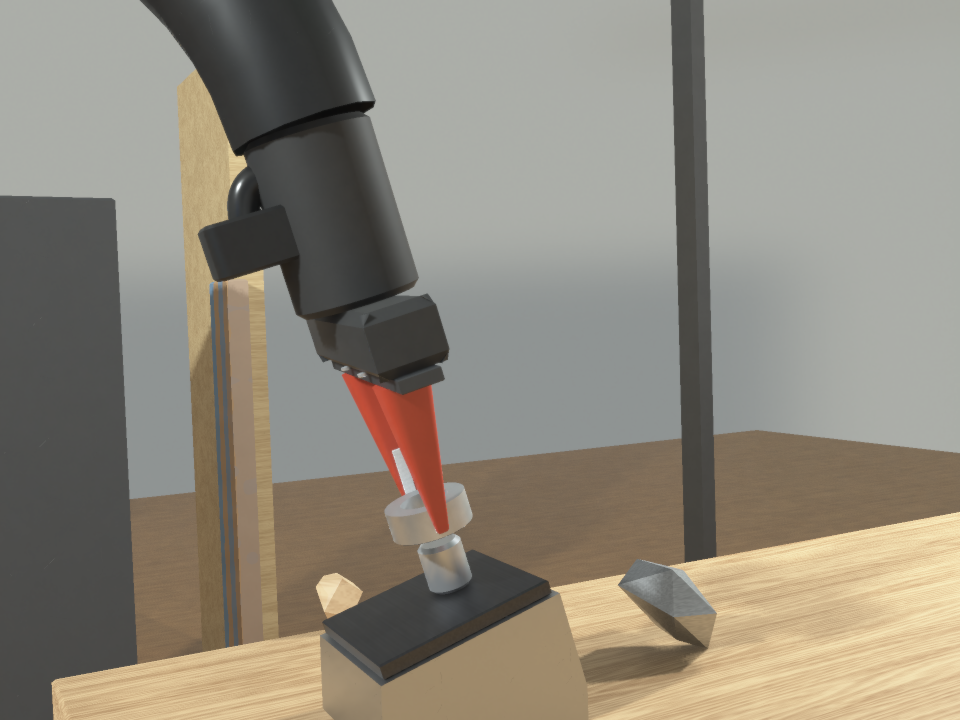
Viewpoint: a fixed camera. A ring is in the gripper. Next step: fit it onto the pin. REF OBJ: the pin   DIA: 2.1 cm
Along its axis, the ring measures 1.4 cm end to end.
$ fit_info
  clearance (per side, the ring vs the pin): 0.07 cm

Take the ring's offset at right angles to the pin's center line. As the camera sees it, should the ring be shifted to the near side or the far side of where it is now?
the far side

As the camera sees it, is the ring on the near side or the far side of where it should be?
the near side
